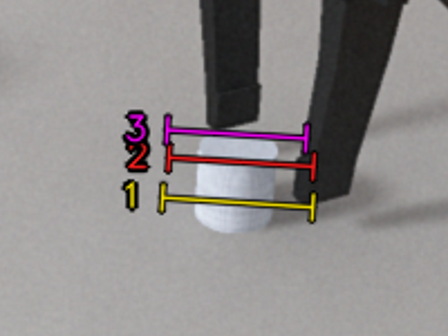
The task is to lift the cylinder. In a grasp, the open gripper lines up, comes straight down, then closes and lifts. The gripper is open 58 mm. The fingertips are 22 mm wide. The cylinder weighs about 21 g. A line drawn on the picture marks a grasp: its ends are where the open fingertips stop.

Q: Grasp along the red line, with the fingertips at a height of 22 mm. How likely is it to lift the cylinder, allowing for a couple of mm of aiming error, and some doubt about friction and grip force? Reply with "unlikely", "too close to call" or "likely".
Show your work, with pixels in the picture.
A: Open fingertips: (168, 157) and (313, 166)
Way in: clear.
The fingers overlap it by 8 mm from their tips.
Width at the pads: 30 mm
Once gripped, the pads press on it head-on.
Weight: about 21 g
Center of mass: (235, 180), 3 mm horizontally from the middle of where it's gripped
The pads can hold that.
Answer: likely
